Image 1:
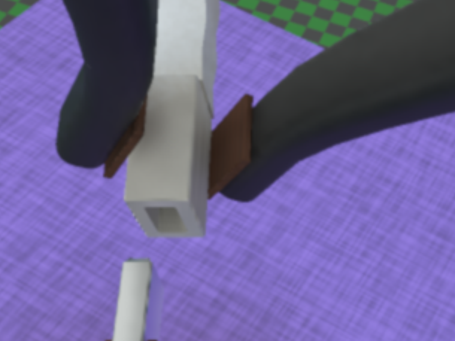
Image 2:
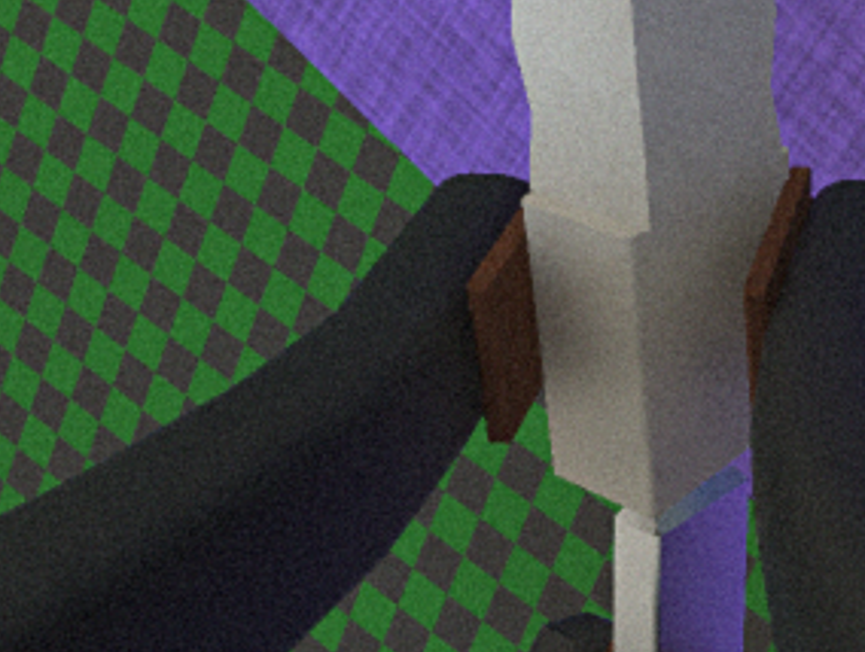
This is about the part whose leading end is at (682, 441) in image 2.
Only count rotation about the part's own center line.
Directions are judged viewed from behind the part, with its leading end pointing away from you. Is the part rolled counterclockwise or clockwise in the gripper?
Clockwise
